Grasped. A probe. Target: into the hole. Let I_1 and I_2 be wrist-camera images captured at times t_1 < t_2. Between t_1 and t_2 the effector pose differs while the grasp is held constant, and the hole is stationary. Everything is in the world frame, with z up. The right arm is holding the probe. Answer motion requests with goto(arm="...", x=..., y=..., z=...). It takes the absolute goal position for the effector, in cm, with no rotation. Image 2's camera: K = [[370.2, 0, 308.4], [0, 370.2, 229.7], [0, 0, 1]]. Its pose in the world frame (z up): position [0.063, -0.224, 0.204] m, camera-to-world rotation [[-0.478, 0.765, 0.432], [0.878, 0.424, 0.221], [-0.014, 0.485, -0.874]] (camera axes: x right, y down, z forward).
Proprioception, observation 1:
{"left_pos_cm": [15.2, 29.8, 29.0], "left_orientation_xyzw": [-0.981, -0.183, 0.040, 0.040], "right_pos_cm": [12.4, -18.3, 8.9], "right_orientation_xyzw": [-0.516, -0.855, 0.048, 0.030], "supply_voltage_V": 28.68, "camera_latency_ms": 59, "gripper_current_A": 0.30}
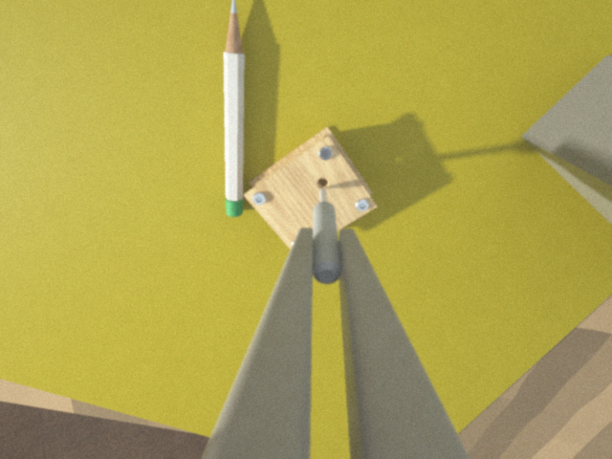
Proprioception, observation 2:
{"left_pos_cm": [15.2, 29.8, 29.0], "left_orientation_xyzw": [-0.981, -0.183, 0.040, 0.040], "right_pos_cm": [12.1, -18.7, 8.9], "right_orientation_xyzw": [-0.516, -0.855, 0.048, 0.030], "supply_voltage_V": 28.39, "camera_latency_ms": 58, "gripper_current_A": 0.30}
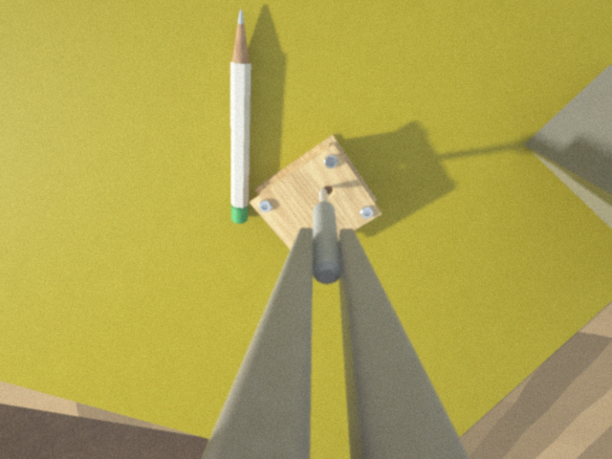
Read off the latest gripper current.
0.30 A
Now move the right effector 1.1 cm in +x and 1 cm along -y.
goto(arm="right", x=13.2, y=-19.7, z=8.9)
